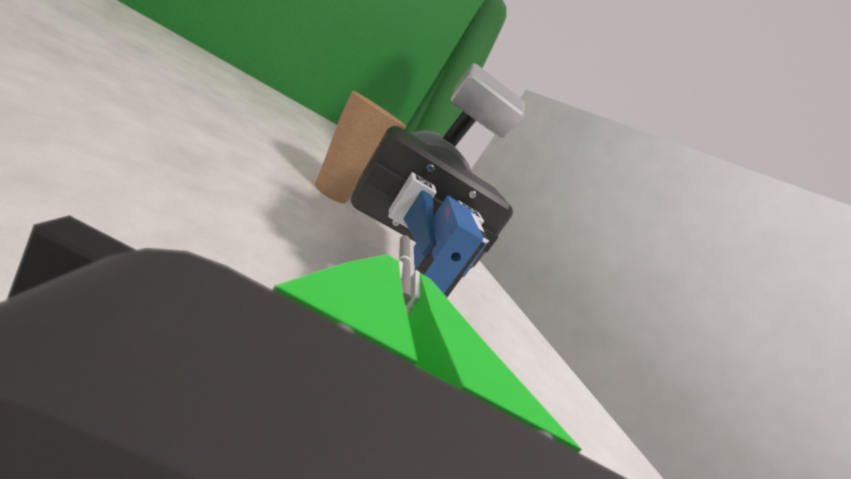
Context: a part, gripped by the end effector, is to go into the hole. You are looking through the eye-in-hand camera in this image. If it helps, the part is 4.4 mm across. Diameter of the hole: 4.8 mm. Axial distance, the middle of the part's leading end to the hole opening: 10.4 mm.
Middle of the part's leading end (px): (404, 240)
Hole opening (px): (455, 257)
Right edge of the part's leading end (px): (409, 239)
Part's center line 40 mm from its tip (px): (404, 286)
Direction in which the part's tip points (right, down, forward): [-0.05, -0.37, 0.93]
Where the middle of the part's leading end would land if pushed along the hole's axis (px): (404, 231)
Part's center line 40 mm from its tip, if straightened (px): (404, 286)
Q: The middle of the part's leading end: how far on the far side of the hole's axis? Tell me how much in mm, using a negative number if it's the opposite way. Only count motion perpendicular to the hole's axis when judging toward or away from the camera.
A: -16.3
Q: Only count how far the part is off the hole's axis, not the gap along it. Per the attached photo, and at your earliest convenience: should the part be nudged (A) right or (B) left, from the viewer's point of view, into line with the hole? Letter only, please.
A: A
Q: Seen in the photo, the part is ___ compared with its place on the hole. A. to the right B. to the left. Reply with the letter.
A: B
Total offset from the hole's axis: 26.7 mm
